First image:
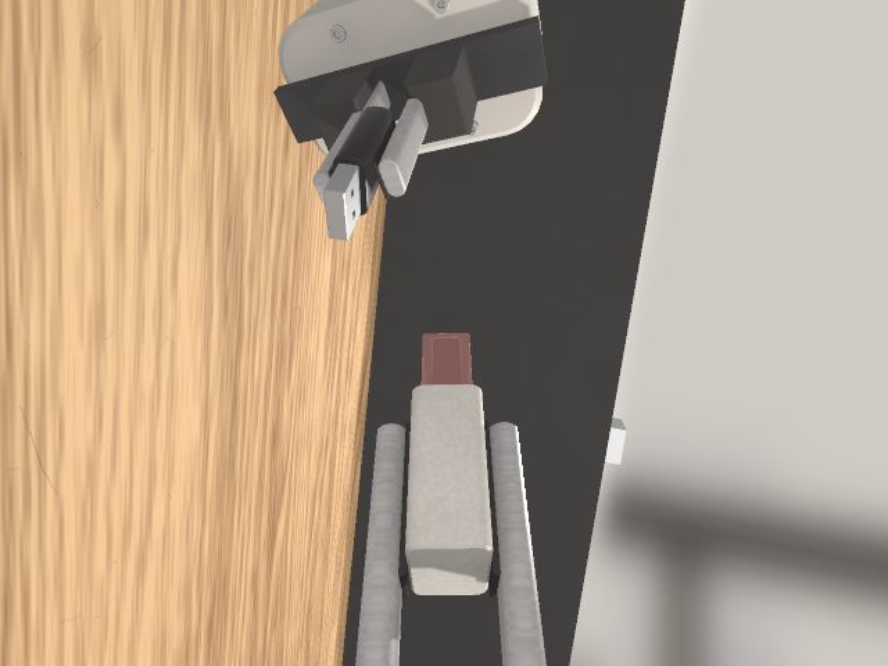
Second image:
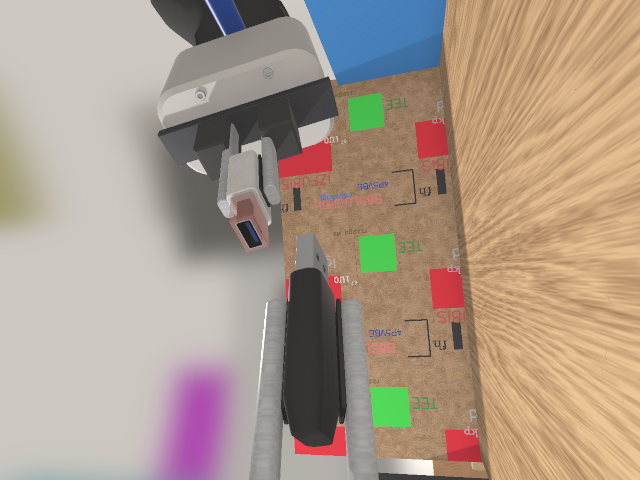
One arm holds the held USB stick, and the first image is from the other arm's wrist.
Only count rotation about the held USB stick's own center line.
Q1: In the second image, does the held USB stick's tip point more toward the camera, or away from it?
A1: away

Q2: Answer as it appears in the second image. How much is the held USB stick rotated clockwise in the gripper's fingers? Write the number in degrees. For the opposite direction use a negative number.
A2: -19.4

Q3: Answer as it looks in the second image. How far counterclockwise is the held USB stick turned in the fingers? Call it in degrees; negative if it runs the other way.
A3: +19.4

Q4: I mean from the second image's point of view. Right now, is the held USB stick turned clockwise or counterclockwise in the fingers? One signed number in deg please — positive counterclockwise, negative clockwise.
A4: +19.4

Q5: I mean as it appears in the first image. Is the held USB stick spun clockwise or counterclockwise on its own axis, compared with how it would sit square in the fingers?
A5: clockwise
